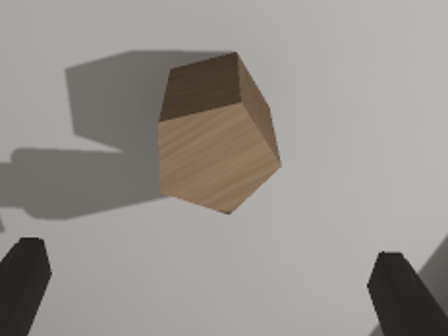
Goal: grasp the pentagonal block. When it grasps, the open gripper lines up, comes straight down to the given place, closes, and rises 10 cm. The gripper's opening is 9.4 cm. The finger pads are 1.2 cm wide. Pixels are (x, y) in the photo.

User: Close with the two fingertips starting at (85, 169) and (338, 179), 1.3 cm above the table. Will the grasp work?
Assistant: No.
